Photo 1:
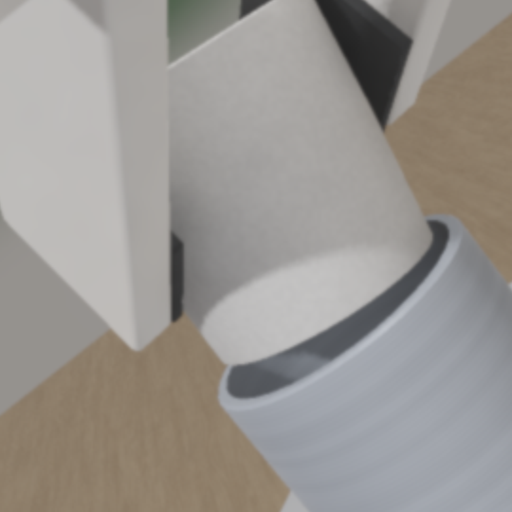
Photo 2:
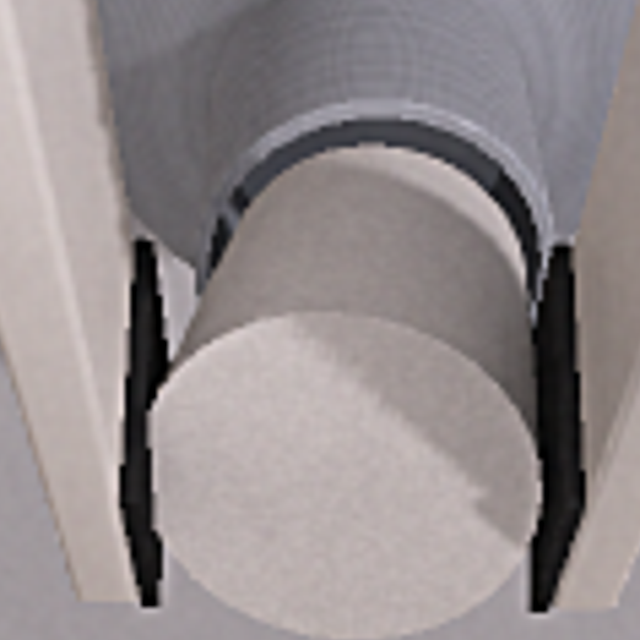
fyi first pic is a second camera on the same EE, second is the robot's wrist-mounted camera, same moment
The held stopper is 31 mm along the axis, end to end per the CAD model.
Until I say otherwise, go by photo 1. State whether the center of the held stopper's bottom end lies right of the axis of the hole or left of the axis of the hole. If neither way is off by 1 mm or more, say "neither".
neither
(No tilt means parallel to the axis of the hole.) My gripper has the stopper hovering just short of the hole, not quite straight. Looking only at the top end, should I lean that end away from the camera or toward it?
Toward the camera.
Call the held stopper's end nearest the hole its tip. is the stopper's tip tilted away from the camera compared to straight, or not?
no
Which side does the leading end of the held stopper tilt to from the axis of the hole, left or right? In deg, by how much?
6 degrees left
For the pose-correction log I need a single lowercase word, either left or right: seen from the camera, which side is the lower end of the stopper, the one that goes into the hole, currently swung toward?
left
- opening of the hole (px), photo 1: [334, 307]
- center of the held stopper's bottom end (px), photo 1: [324, 295]
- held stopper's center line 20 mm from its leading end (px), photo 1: [232, 147]
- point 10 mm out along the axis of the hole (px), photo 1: [281, 240]
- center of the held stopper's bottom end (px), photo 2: [375, 284]
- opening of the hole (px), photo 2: [374, 274]
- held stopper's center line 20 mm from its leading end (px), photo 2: [352, 406]
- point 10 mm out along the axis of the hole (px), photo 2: [376, 331]
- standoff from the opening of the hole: 1.8 mm
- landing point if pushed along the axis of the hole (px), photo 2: [375, 274]
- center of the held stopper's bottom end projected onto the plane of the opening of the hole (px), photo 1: [334, 307]
